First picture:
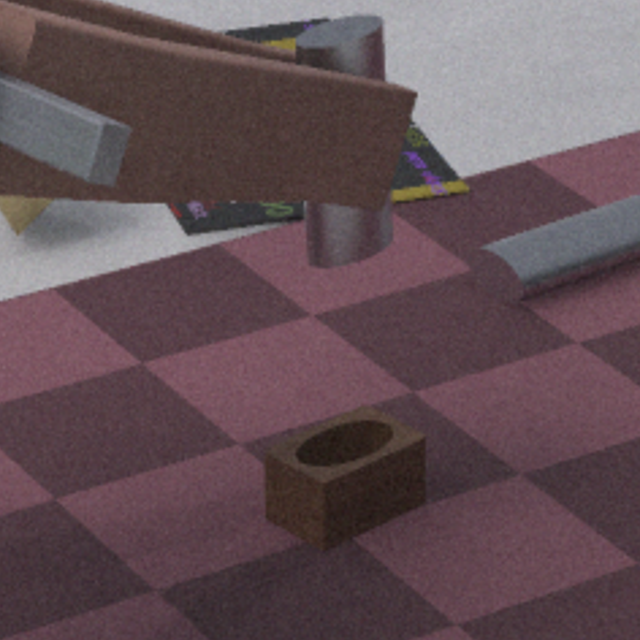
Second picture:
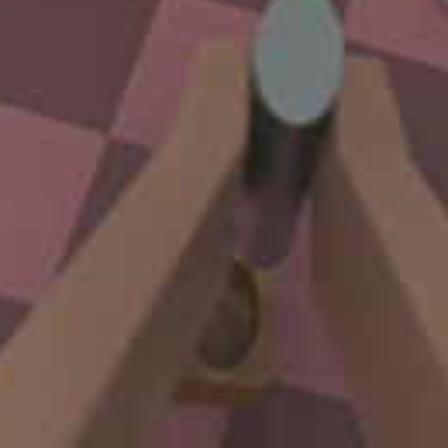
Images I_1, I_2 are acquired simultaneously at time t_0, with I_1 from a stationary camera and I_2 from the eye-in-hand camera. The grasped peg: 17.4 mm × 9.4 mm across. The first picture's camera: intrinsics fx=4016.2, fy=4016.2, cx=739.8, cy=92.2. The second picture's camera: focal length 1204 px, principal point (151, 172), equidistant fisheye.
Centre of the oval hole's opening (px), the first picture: (345, 443)
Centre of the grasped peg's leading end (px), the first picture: (350, 249)
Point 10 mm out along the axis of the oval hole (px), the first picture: (344, 391)
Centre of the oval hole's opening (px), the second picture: (225, 312)
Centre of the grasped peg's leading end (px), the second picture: (264, 211)
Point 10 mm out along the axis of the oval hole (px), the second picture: (231, 289)
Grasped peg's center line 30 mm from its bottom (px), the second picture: (289, 99)
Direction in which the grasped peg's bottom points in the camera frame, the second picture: [-0.01, 0.45, 0.89]
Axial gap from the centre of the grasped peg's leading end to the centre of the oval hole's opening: 37.6 mm
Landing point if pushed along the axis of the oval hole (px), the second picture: (234, 312)
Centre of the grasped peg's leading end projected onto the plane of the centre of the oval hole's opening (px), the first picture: (352, 445)
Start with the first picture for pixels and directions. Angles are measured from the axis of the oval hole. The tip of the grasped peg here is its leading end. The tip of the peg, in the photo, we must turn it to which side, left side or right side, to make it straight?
left
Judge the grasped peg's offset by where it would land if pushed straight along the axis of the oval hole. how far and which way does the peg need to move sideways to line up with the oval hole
1.2 mm left
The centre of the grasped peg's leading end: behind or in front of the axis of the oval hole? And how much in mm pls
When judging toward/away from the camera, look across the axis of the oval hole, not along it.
In front, 1.0 mm
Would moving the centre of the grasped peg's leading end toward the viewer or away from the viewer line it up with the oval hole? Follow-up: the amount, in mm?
Away, 1.0 mm
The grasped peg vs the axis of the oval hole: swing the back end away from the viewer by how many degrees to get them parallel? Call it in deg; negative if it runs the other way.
-1
